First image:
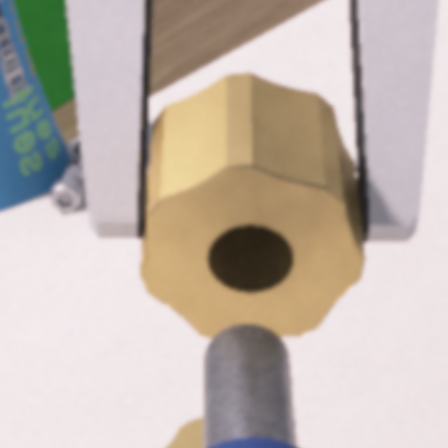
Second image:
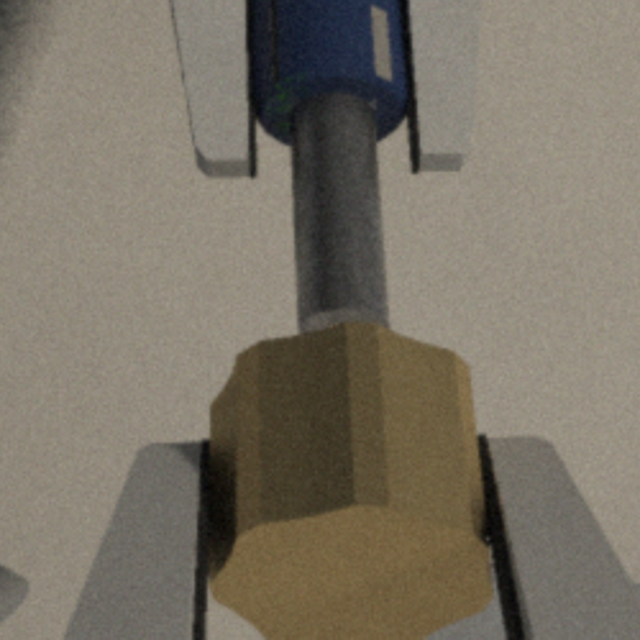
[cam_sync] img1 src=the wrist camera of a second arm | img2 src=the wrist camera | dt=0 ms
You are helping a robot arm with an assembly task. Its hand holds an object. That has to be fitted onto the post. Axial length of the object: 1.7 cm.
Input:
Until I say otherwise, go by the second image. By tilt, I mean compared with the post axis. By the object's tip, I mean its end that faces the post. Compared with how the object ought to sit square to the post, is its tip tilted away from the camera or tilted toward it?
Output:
Away from the camera
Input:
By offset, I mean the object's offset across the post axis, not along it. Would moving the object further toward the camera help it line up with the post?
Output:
No
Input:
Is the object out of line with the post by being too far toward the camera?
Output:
Yes
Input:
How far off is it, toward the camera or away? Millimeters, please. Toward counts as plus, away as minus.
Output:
+6.1 mm
